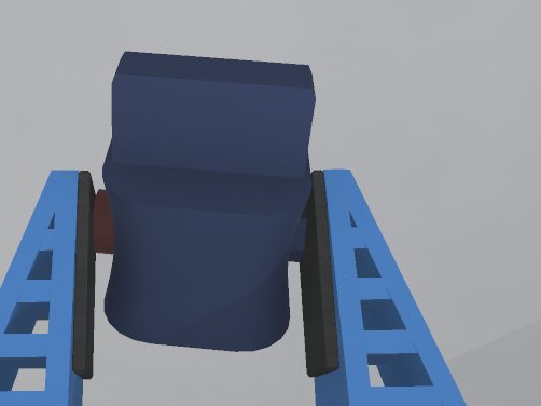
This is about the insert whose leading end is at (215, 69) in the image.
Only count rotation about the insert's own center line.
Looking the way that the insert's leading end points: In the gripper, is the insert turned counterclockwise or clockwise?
Counterclockwise
